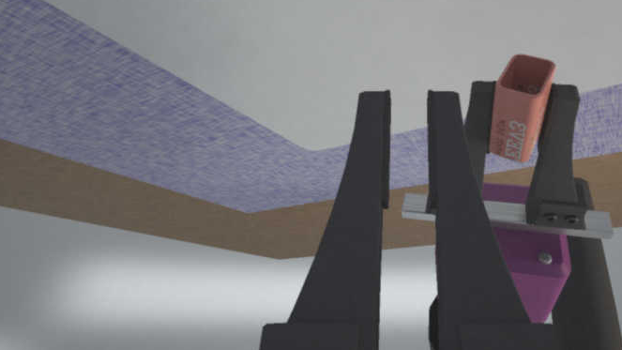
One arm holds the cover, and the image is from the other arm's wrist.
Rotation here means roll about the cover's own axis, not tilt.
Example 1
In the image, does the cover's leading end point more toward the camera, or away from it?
toward

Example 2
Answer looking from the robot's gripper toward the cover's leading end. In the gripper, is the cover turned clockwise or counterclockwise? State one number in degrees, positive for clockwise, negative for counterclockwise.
-20

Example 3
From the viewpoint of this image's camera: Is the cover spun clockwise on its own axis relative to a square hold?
yes

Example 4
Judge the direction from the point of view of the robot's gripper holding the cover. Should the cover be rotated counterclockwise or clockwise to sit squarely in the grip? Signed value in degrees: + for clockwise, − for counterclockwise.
+20

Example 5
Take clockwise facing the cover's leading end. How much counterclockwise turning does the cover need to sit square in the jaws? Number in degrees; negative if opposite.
+20
